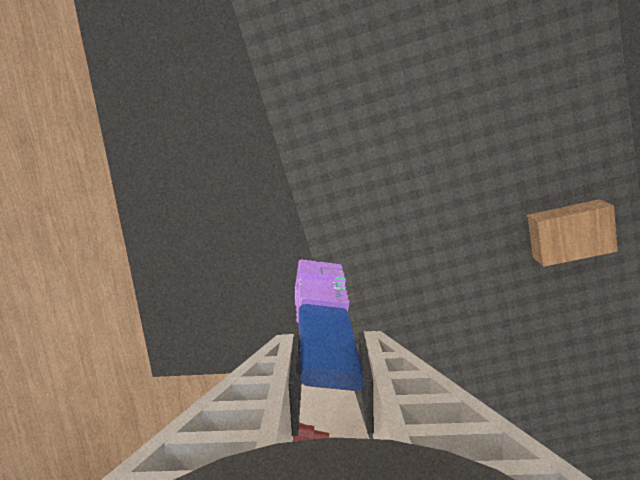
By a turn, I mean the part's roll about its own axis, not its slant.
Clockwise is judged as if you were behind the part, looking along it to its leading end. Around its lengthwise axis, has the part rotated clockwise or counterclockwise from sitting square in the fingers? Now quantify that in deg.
clockwise, 11 degrees
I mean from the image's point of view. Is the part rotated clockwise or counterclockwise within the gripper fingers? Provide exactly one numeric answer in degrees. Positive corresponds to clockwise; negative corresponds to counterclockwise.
11
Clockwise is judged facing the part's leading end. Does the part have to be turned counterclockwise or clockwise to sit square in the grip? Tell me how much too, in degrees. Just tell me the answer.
clockwise, 11 degrees
